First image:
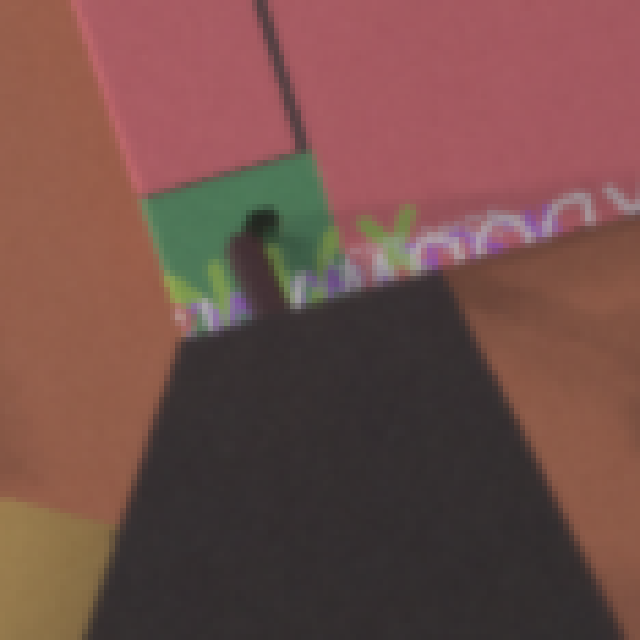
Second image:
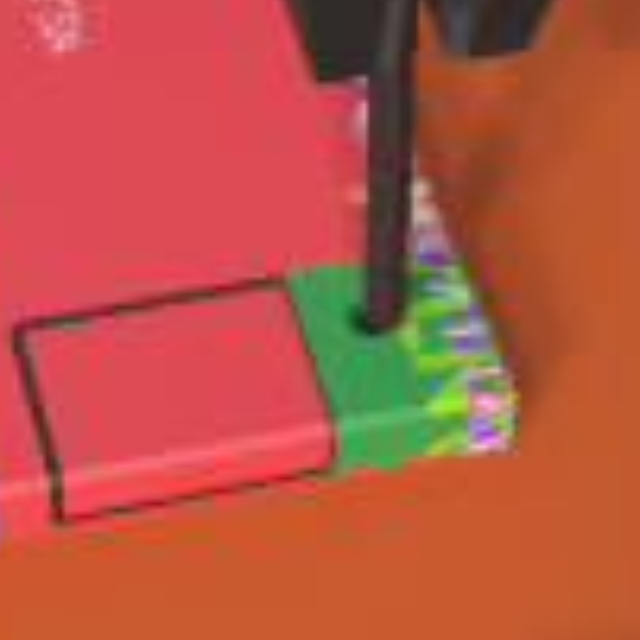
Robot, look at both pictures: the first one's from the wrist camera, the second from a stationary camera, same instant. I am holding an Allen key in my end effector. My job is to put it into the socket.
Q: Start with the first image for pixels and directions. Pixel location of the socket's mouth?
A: (264, 227)

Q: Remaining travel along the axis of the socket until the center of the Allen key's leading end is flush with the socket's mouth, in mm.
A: 2 mm

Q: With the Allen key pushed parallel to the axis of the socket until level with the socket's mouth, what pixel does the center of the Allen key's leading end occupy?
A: (241, 236)

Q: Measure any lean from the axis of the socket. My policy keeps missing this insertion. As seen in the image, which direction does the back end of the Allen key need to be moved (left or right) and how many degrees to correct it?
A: Left, 6 degrees

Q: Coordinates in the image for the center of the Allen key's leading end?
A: (243, 247)

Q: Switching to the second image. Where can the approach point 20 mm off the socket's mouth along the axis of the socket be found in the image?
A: (395, 124)

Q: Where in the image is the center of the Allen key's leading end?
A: (385, 318)

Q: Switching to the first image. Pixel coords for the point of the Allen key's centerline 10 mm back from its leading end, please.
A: (263, 293)

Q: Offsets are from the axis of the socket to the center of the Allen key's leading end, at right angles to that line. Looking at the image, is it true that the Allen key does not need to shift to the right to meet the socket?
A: No

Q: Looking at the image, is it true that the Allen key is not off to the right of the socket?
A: Yes

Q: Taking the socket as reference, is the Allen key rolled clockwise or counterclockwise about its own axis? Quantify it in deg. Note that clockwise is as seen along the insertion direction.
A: Can't tell exactly from this view: somewhere between 27 deg clockwise and 8 deg counterclockwise. A closer look or another angle would help.

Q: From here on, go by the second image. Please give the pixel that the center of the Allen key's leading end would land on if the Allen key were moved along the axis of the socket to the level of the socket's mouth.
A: (382, 337)

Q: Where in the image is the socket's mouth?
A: (371, 317)

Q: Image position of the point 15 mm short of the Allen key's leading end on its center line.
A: (389, 160)

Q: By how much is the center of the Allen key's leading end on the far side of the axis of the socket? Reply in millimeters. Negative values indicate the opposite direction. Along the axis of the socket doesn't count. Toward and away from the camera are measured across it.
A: -2

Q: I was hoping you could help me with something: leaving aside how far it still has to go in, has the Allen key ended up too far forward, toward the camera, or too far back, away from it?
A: forward

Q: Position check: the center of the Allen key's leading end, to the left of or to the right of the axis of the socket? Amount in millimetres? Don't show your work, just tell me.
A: Right, 1 mm
